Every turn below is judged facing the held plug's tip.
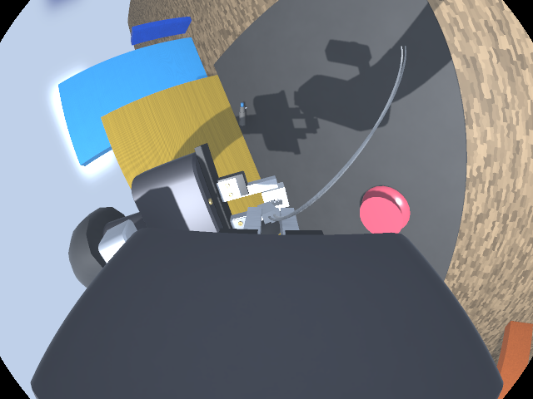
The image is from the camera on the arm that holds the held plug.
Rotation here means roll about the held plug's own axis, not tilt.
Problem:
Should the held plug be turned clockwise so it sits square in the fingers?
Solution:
No
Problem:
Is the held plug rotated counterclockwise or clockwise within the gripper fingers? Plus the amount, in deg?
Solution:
19.4° clockwise
